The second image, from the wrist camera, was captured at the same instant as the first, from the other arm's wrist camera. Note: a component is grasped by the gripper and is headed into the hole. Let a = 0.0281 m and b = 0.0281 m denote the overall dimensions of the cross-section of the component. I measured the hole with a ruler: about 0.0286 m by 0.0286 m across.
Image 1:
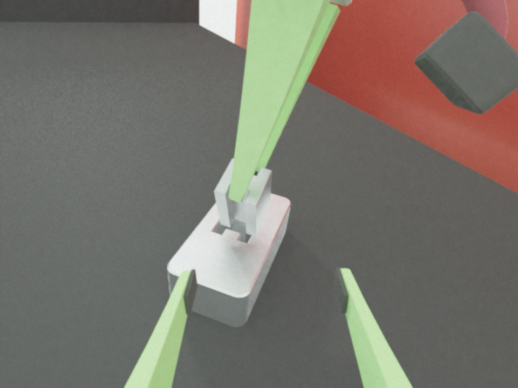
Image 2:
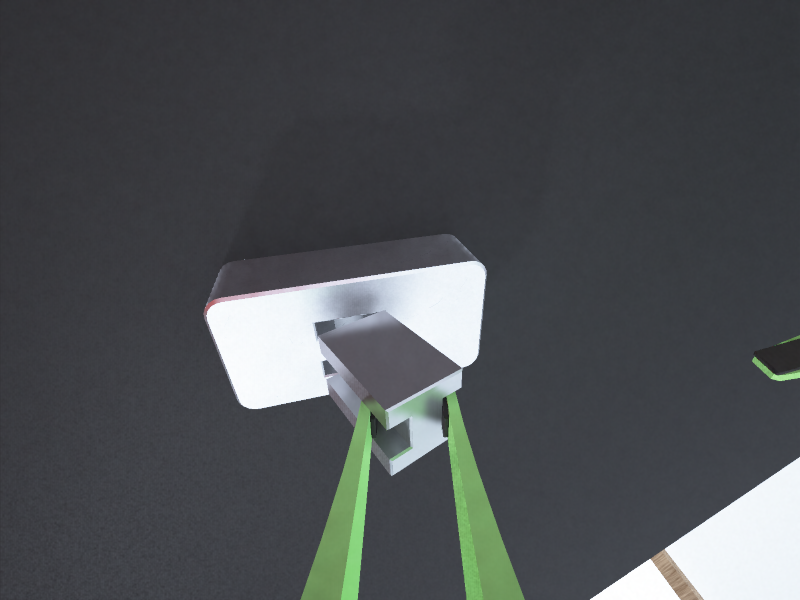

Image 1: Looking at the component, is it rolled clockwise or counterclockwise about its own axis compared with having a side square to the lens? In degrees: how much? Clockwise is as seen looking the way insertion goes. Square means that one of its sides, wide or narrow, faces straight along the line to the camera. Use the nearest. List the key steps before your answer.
Across its tip, its midline runs from (229, 209) to (262, 221)
Square to the camera, that would run from (227, 216) to (263, 214)
So it's rolled about 26° clockwise
Answer: 26° clockwise

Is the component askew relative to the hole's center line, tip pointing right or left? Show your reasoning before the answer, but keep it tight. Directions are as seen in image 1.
Tip at (245, 215)
20 mm back along its center line: (244, 201)
If it were straight, that would be at (247, 193)
The difference has a component of 2.4 px left
At about 1.42 px/mm, that's 2.4 / 1.42 = 1.7 mm
Its rear end leans asin(1.7 / 20) = 5° that way, so its tip points right
Answer: Right

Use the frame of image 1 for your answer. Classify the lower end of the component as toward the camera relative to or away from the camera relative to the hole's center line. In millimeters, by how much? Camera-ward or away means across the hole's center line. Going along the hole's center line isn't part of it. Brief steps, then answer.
Image 1: tip at (245, 215), hole at (236, 225)
Image 2: tip at (355, 351), hole at (353, 345)
Let g be the gap along the axis, d the offset away from image 1's camera, and s the offset to the right in image 1
s ≈ 6.2 mm
In image 1 it looks 7.9 mm out along the axis: 0.75 g + 0.66 d - 0.01 s = 7.9
In image 2 it looks 0.3 mm across the axis (right is positive): -0.96 d - 0.27 s = 0.3
Solving: g = 12.4 mm, d = -2.1 mm
Answer: 2.1 mm toward

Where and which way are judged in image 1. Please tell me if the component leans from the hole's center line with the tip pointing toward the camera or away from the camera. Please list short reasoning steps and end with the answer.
If it were straight, the component would be seen about 50° from end-on
It's seen about 29° from end-on
Its rear end leans 50 - 29 = 21° toward the camera, so its tip points away from the camera
Answer: Away
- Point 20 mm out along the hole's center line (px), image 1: (238, 204)
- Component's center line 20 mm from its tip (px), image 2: (383, 378)
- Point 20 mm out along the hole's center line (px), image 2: (360, 376)
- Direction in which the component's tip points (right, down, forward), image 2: [-0.58, -0.39, 0.72]
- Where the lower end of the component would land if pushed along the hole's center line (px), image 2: (351, 333)
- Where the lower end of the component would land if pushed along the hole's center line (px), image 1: (244, 227)

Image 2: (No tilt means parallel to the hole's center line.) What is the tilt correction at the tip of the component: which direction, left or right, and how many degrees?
Right, 21°

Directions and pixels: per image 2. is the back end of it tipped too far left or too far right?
right
